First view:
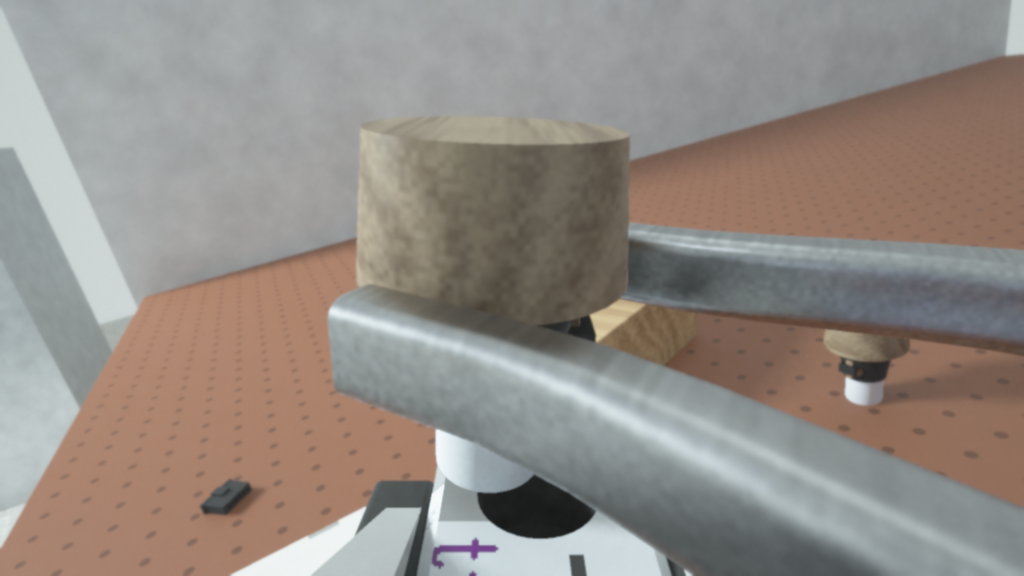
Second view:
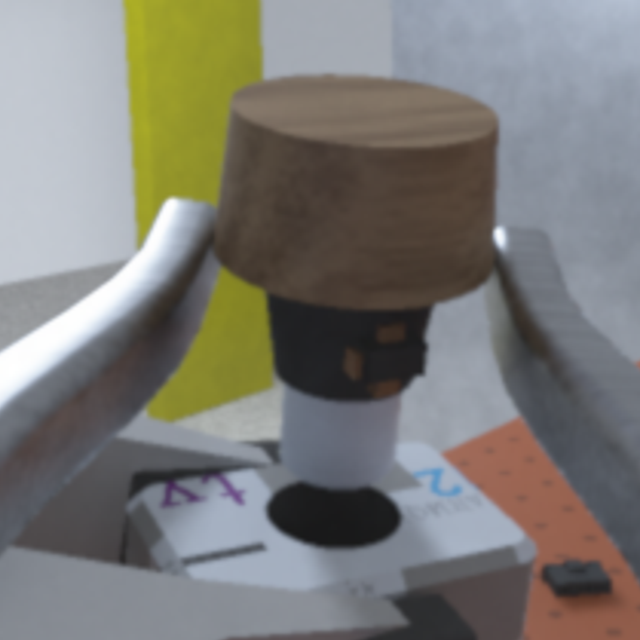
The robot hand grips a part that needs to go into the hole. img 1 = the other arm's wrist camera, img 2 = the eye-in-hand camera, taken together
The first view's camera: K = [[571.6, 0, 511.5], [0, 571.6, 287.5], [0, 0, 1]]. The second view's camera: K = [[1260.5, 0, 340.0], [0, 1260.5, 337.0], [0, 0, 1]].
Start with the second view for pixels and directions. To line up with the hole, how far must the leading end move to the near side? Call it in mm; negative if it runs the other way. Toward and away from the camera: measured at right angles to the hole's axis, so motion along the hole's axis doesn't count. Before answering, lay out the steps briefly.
The second view: leading end at (337, 459), hole at (333, 512)
The first view: leading end at (489, 458), hole at (537, 493)
Let g be the gap along the axis, d the offset away from the second view's camera, and s the offset to the right in the second view
s ≈ -0.1 mm
In the second view it looks 6.7 mm out along the axis: 0.86 g + 0.51 d = 6.7
In the first view it looks -7.1 mm across the axis (right is positive): -0.91 d + 0.42 s = -7.1
Solving: g = 3.2 mm, d = 7.8 mm
Answer: 7.8

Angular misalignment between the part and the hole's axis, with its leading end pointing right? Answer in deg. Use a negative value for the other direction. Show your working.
Leading end at (337, 459)
30 mm back along its center line: (354, 240)
If it were straight, that would be at (354, 236)
The difference has a component of 0.1 px left
At about 8.45 px/mm, that's 0.1 / 8.45 = 0.0 mm
Its tail end leans asin(0.0 / 30) = 0° that way
Answer: 0

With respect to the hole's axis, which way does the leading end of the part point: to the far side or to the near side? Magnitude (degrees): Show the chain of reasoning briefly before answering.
Leading end at (337, 459)
30 mm back along its center line: (354, 240)
If it were straight, that would be at (354, 236)
The difference has a component of 3.0 px to the near side
At about 2.7 px/mm, that's 3.0 / 2.7 = 1.1 mm
Its tail end leans asin(1.1 / 30) = 2° that way, so its leading end points to the far side
Answer: 2 degrees to the far side

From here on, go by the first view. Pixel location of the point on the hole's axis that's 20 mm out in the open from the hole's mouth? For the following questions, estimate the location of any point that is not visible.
(540, 365)

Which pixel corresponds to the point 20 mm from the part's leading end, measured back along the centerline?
(491, 332)

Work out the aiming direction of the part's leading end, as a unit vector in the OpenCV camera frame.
[-0.03, 0.93, 0.36]

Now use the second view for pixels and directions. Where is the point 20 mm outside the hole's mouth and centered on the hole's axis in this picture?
(345, 364)

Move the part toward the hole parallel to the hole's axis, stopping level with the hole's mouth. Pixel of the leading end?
(335, 481)

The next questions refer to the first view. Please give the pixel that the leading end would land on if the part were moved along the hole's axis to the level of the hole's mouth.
(489, 476)

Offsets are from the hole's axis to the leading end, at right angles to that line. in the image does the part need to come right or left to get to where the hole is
right

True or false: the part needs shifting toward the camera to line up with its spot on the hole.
True
